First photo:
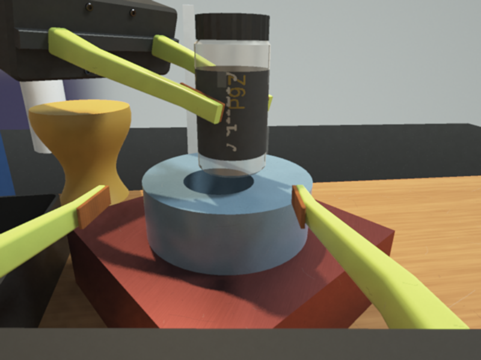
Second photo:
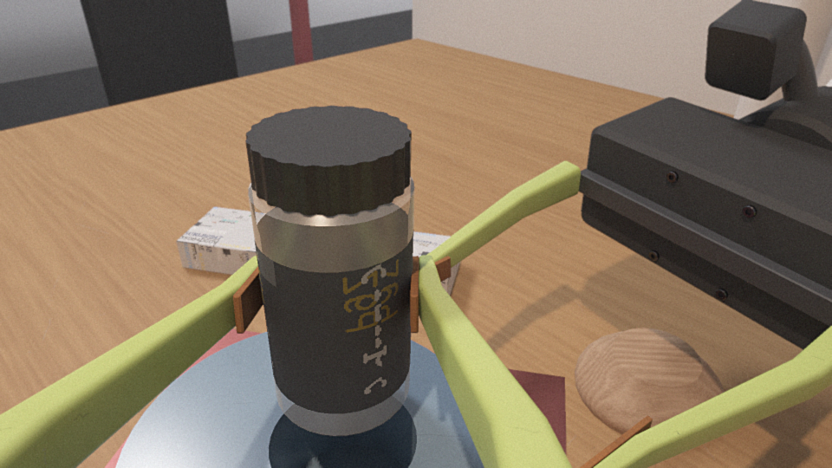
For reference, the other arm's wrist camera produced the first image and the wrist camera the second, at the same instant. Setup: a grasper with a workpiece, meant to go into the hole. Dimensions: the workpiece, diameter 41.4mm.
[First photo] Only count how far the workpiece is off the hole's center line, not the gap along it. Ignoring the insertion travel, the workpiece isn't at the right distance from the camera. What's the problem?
It's too close to the camera.
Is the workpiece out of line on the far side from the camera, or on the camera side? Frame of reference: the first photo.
On the camera side, 6 mm.
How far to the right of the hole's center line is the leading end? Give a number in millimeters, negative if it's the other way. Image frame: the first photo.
+8
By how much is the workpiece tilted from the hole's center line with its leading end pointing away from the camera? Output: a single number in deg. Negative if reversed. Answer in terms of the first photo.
+1
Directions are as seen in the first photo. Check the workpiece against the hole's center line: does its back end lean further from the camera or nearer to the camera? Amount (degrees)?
1 degree nearer
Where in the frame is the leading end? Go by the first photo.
[232, 166]
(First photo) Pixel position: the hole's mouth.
[218, 180]
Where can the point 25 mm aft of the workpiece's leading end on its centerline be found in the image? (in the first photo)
[232, 126]
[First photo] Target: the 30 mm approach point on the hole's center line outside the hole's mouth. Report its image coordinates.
[218, 135]
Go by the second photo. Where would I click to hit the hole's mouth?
[343, 438]
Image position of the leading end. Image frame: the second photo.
[343, 386]
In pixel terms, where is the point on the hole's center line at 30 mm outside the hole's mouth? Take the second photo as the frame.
[337, 367]
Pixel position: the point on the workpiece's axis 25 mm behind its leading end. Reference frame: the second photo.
[340, 325]
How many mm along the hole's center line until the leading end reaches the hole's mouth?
12 mm
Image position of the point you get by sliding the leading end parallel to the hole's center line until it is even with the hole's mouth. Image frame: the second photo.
[346, 412]
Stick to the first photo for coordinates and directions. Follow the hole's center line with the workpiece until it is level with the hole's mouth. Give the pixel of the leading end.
[231, 183]
